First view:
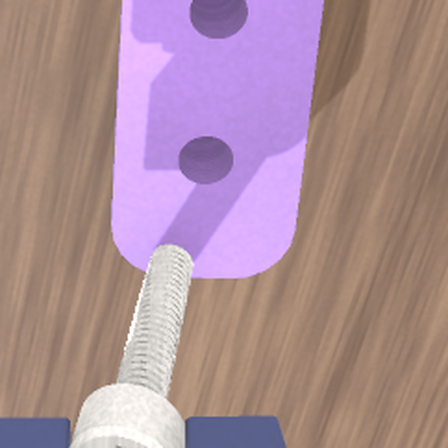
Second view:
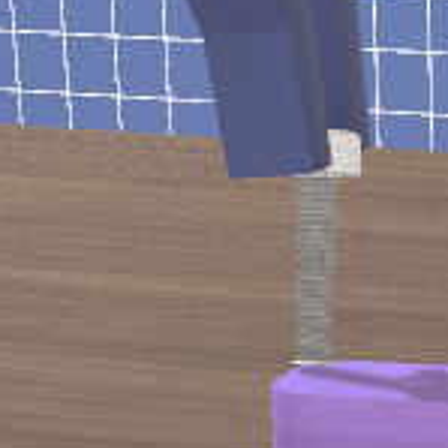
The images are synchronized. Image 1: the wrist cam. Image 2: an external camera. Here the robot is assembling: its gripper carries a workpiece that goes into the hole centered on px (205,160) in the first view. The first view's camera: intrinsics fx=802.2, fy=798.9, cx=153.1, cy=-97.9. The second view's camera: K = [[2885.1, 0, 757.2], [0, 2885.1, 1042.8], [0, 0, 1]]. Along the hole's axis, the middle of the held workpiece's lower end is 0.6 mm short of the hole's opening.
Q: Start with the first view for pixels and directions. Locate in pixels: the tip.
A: [171, 261]
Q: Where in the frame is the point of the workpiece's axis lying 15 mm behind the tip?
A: [146, 370]
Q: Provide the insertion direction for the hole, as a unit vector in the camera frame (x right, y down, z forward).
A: [-0.02, -0.28, 0.96]
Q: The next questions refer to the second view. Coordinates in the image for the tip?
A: [314, 365]
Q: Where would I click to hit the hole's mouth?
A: [416, 380]
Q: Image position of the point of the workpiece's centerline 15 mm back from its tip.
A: [316, 229]
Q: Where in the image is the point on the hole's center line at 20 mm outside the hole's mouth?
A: [410, 198]
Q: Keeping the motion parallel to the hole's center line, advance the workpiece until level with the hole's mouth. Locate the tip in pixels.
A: [314, 370]
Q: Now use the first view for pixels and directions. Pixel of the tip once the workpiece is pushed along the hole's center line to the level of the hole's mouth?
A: [171, 257]
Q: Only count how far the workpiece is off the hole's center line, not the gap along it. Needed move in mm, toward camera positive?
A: 12.3 mm
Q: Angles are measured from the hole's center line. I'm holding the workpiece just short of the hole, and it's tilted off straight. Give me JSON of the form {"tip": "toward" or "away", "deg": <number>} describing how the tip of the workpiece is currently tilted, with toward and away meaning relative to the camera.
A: {"tip": "away", "deg": 2}
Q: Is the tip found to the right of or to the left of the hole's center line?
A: Left
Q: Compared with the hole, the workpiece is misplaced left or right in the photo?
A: Left
